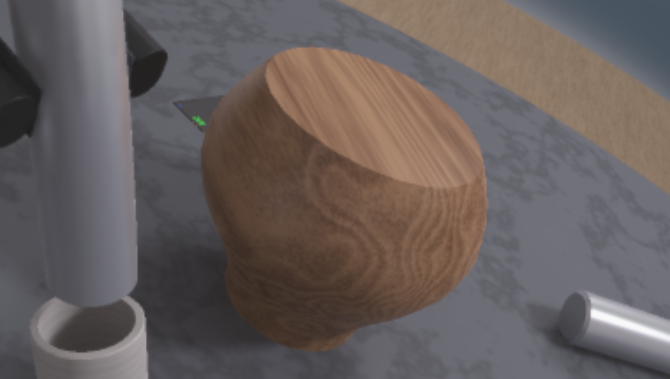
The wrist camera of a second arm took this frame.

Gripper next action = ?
Tilt the held item's rear end 5° to the far side, pivoting on its tip. Shift the held item 2.8 mm left and 3.6 mm to the near side. Then slide it straight in.
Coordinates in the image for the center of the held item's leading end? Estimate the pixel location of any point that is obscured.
(92, 282)
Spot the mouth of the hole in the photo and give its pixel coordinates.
(86, 321)
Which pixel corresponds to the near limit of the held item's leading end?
(95, 307)
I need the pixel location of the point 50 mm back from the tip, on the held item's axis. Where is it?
(78, 125)
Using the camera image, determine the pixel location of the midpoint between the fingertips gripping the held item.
(82, 97)
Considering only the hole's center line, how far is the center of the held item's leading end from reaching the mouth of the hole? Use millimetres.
10.8 mm
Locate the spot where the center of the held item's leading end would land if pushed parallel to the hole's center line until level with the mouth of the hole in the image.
(95, 312)
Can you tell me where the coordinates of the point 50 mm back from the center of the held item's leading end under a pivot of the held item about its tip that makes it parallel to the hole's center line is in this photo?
(72, 118)
